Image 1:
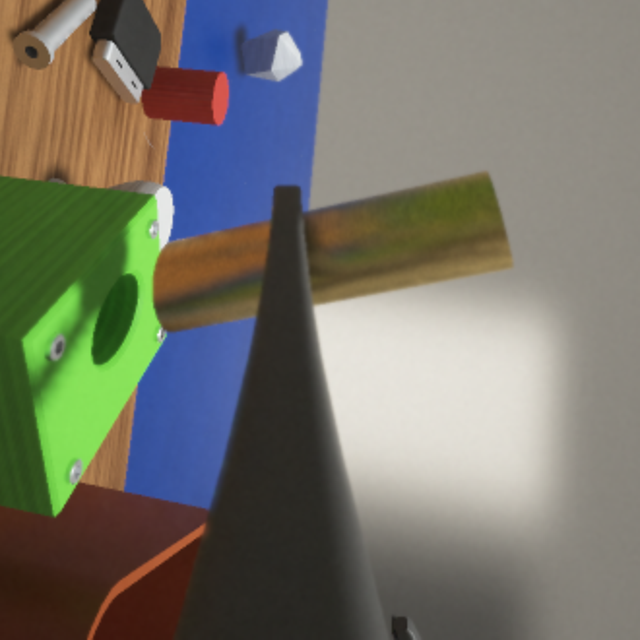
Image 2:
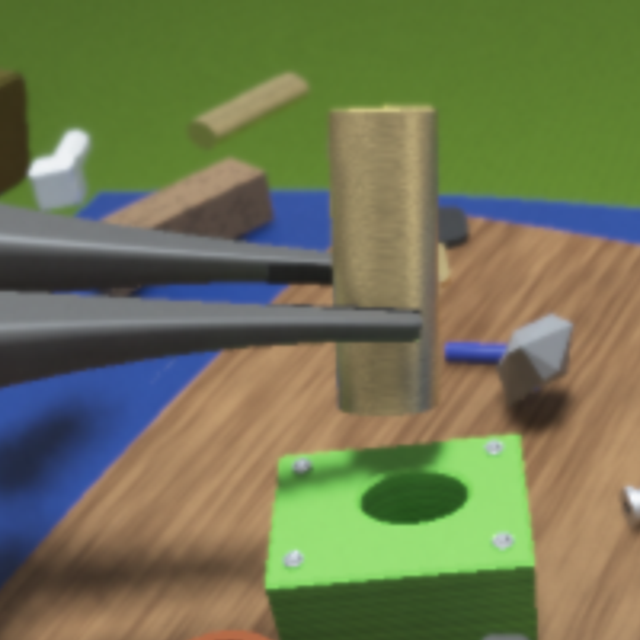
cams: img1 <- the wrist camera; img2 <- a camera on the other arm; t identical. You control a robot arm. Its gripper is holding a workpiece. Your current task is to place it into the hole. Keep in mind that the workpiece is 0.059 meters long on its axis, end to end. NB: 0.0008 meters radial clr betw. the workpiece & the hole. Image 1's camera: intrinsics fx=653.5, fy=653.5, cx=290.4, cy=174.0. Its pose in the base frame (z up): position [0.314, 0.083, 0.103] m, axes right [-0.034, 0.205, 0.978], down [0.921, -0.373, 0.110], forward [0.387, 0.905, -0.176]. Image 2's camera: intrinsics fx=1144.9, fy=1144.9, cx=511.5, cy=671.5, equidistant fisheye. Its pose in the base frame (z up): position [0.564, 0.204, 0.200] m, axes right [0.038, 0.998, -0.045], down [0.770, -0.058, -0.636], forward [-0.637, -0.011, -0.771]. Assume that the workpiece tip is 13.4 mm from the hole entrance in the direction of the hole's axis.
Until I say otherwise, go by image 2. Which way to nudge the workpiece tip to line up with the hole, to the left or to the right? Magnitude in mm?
right, 2.4 mm

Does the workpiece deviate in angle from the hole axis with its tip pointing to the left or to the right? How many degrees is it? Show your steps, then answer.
Tip at (388,405)
50 mm back along its center line: (383,155)
If it were straight, that would be at (357,180)
The difference has a component of 30.3 px to the right
At about 5.57 px/mm, that's 30.3 / 5.57 = 5.4 mm
Its tail end leans asin(5.4 / 50) = 6° that way, so its tip points to the left
Answer: left, 6°

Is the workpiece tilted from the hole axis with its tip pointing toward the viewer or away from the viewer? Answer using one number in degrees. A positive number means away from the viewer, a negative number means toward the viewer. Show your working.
If it were straight, the workpiece would be seen about 54° from end-on
It's seen about 72° from end-on
Its tail end leans 72 - 54 = 18° away from the viewer, so its tip points toward the viewer
Answer: -18

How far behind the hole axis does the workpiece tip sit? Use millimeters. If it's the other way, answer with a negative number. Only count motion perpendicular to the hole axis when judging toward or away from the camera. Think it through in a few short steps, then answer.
Image 2: tip at (388,405), hole at (413,494)
Image 1: tip at (174,285), hole at (120,318)
Let g be the gap along the axis, d the offset away from image 2's camera, and s the offset to the right in image 2
s ≈ -2.4 mm
In image 2 it looks 18.5 mm out along the axis: 0.75 g + 0.66 d = 18.5
In image 1 it looks 8.3 mm out along the axis: 0.92 g - 0.27 d + 0.27 s = 8.3
Solving: g = 13.5 mm, d = 12.7 mm
Answer: 12.7
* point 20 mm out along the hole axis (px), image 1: (215,333)
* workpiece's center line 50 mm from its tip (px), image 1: (445,229)
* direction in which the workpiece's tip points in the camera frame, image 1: [-0.95, 0.23, 0.23]
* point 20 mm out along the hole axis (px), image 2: (402,415)
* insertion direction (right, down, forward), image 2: [0.05, 0.64, 0.77]
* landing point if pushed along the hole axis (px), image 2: (396,456)
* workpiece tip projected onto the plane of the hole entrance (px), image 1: (106,275)
